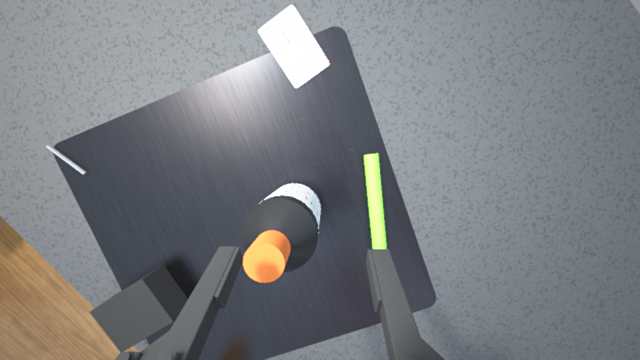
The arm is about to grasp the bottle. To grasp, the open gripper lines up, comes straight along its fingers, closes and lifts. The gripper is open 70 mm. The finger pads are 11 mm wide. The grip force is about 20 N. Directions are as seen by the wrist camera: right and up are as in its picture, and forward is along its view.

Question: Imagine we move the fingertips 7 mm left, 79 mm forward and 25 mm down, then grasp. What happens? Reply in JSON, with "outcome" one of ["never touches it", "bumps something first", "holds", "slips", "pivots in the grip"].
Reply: {"outcome": "bumps something first"}

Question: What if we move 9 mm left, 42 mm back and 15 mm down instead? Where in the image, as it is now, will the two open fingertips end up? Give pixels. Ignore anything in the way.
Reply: (178, 331) and (367, 337)

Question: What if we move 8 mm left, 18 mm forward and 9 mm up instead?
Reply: (240, 229) and (348, 230)

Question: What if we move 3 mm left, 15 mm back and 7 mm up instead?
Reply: (225, 248) and (367, 250)

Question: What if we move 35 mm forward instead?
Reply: (259, 236) and (356, 238)

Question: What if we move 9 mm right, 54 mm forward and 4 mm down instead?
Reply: (276, 235) and (362, 236)

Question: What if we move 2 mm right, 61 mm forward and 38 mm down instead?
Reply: (269, 273) and (352, 274)

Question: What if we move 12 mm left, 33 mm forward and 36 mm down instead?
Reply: (242, 288) and (340, 290)

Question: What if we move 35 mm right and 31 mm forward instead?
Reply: (307, 238) and (407, 239)
